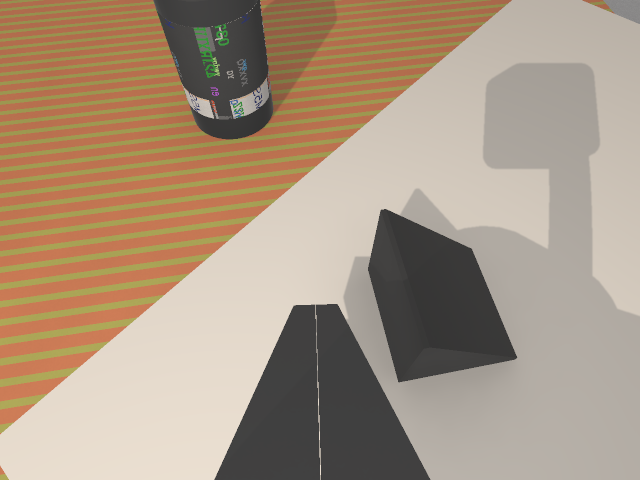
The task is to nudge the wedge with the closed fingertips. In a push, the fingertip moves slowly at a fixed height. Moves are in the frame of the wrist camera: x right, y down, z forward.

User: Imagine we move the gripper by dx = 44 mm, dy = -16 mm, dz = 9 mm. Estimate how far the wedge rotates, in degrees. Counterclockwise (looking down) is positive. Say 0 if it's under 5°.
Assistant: 0
